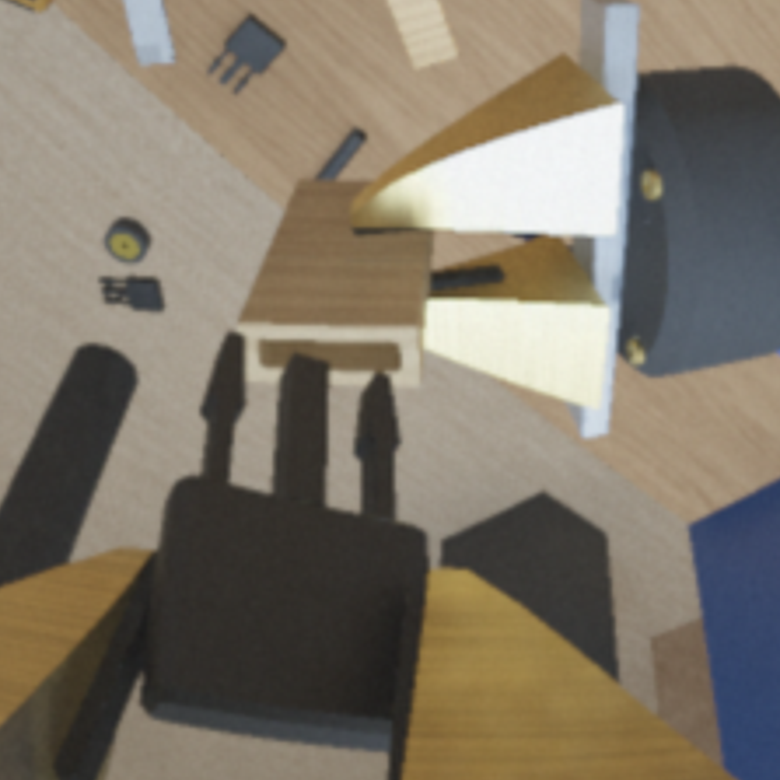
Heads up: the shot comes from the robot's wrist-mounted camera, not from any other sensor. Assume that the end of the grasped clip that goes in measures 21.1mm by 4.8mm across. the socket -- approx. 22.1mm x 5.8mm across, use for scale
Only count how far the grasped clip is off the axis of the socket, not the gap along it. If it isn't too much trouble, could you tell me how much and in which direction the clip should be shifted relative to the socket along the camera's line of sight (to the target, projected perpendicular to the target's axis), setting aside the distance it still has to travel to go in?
21.4 mm away from the camera
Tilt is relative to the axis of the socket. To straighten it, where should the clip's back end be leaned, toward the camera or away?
It should be leaned toward the camera.
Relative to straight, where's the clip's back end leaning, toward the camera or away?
It's leaning away from the camera.
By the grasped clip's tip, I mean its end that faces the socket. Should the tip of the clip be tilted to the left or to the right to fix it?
The tip should be tilted to the right.
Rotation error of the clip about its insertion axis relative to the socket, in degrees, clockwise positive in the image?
+27
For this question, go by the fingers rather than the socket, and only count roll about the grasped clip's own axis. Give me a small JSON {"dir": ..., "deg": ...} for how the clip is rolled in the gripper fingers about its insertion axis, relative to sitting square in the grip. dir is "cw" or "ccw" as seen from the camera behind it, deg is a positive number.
{"dir": "cw", "deg": 28}
